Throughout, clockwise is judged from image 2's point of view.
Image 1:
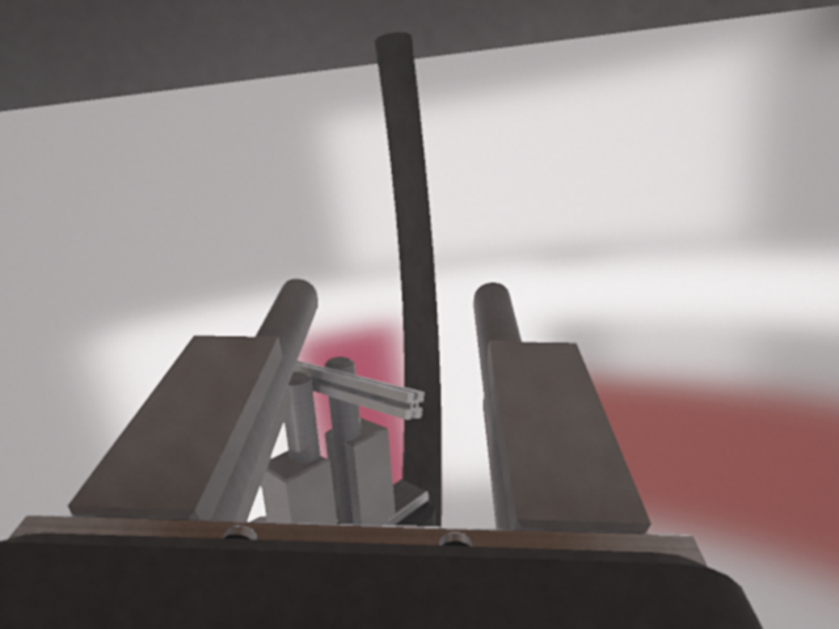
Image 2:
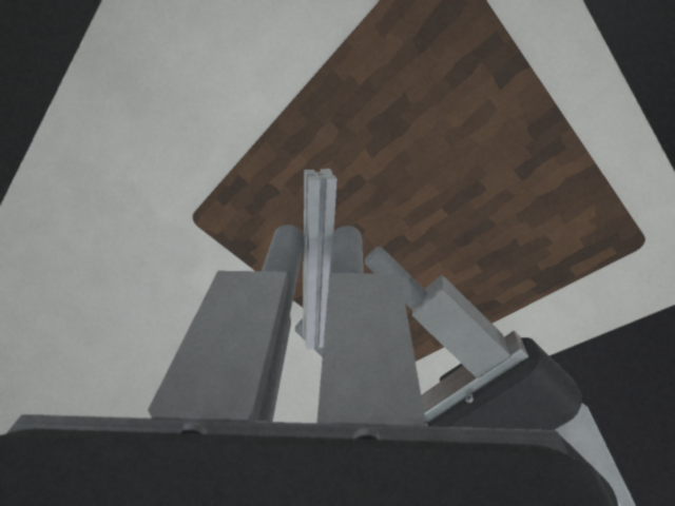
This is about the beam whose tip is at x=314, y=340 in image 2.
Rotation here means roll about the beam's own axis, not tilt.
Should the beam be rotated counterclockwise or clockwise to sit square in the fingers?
Clockwise
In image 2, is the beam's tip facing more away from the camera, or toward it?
Away
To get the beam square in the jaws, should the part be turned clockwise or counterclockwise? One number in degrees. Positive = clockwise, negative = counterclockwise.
18
